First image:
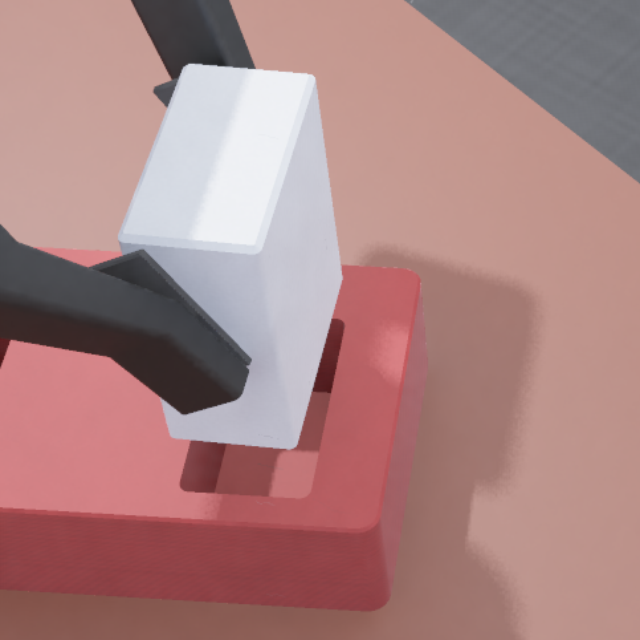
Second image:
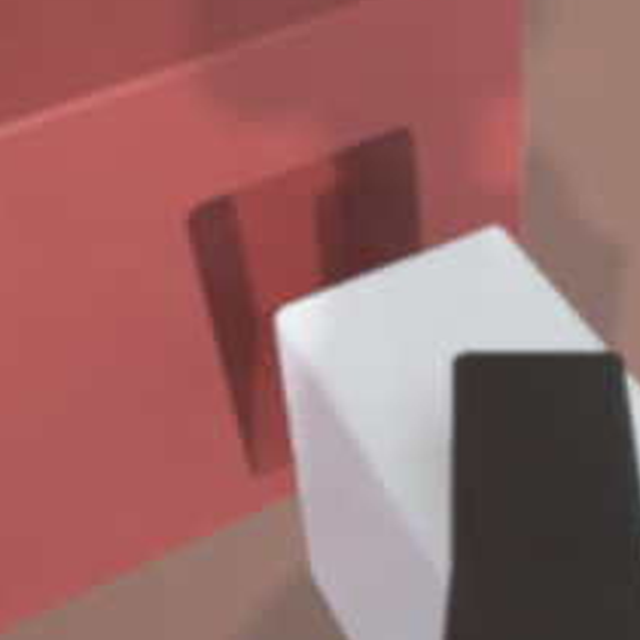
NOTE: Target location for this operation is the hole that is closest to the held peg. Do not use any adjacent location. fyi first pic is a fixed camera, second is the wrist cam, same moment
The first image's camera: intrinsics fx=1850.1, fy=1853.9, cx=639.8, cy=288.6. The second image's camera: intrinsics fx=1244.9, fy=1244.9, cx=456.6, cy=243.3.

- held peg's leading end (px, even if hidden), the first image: [259, 356]
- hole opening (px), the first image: [265, 401]
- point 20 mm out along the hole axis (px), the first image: [251, 333]
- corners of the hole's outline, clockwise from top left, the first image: [224, 312], [346, 319], [309, 499], [177, 491]
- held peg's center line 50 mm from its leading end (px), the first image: [222, 161]
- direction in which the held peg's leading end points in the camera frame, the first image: [-0.03, 0.66, 0.75]
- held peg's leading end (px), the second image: [395, 408]
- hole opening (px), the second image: [326, 317]
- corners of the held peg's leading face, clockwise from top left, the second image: [281, 307], [488, 228], [481, 484], [316, 562]
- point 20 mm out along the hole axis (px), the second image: [413, 447]
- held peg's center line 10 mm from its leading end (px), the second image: [443, 479]
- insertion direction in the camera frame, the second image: [-0.49, -0.60, 0.63]
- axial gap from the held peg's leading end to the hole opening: 14.4 mm
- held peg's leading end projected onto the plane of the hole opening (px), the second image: [334, 317]
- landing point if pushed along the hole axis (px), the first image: [269, 404]
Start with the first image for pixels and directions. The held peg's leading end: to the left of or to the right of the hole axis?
right
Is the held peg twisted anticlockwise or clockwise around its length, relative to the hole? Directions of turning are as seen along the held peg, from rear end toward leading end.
clockwise
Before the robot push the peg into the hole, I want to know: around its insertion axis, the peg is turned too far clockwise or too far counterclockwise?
Too far clockwise
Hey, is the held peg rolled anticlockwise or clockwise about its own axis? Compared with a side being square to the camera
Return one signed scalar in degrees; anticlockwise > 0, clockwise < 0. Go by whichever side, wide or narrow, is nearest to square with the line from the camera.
-21
